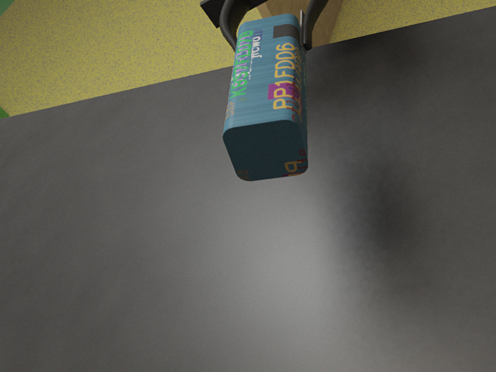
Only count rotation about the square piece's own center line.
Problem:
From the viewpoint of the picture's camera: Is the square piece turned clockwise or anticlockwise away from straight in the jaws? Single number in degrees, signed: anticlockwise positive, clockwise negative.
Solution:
-17.9

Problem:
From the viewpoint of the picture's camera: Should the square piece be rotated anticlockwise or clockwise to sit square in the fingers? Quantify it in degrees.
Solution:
17.9° anticlockwise

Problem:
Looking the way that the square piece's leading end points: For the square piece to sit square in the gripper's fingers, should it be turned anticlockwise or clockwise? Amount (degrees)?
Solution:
17.9° clockwise
